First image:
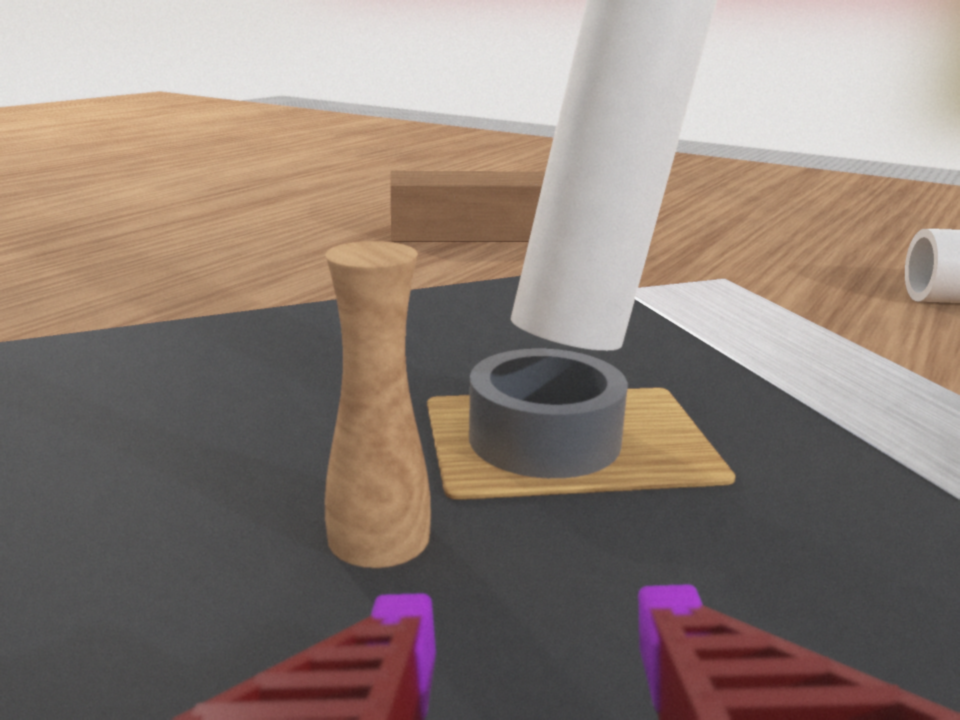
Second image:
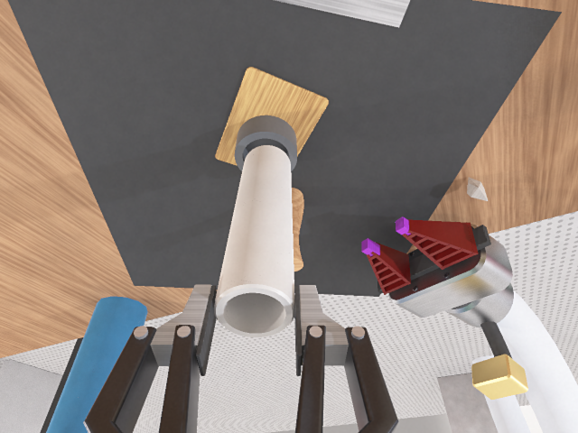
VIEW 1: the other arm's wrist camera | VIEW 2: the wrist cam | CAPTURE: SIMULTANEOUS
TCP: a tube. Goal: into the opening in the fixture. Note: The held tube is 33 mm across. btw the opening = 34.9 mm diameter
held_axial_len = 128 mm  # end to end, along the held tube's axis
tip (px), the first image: (566, 331)
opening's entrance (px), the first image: (548, 378)
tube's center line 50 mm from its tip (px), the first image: (610, 158)
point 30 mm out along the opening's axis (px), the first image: (554, 282)
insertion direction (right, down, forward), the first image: [-0.02, 0.92, 0.40]
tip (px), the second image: (267, 167)
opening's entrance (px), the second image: (266, 157)
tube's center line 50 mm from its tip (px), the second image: (263, 206)
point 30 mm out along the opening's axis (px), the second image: (264, 185)
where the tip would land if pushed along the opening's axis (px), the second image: (268, 153)
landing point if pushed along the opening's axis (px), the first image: (562, 378)
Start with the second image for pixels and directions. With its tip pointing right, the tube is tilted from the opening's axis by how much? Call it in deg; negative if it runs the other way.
1.2
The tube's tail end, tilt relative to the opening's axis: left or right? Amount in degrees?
left, 1.2 deg
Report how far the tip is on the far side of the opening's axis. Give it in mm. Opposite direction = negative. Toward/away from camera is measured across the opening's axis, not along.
-4
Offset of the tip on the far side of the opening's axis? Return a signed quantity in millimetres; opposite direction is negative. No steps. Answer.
-4
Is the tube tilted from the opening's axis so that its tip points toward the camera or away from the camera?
away
